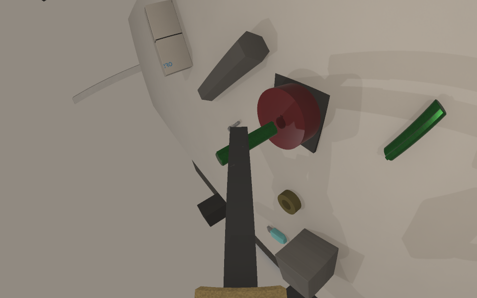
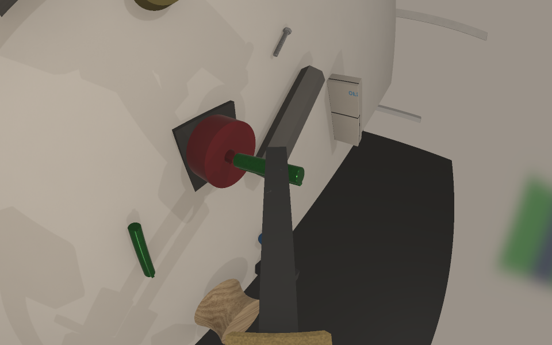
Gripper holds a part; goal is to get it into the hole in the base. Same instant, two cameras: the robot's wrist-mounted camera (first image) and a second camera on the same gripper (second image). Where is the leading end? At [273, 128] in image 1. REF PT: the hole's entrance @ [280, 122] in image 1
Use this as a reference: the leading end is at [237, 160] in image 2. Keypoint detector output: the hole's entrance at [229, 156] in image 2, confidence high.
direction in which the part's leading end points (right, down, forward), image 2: [-0.83, -0.22, 0.51]
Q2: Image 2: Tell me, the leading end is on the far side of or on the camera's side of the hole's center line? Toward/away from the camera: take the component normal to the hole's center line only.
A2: camera's side
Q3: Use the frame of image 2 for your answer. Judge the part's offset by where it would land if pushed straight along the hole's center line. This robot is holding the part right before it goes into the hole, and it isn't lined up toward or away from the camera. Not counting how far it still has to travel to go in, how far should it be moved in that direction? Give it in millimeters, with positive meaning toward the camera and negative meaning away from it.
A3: -1.2 mm
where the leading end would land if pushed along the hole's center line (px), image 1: [281, 124]
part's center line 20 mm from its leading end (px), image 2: [267, 167]
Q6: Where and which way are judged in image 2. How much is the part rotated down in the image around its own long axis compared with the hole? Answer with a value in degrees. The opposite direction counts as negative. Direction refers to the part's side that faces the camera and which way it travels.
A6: 0
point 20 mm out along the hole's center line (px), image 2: [256, 168]
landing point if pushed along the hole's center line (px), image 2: [228, 155]
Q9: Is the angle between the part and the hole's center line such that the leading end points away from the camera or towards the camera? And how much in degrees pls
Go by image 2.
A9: 5° away
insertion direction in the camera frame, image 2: [-0.81, -0.37, 0.45]
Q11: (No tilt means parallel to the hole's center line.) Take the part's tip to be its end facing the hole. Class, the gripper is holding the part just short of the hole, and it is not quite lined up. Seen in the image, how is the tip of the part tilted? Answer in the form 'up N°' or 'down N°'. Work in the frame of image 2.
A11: down 8°
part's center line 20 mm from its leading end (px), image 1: [247, 143]
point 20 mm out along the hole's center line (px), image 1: [257, 133]
